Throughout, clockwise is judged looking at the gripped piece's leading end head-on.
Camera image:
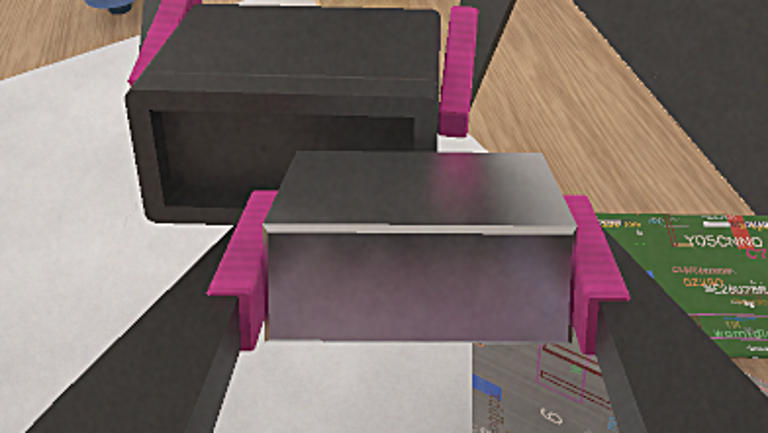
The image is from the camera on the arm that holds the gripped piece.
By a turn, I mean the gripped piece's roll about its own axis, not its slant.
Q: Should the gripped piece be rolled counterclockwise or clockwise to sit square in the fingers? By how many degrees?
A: 0°
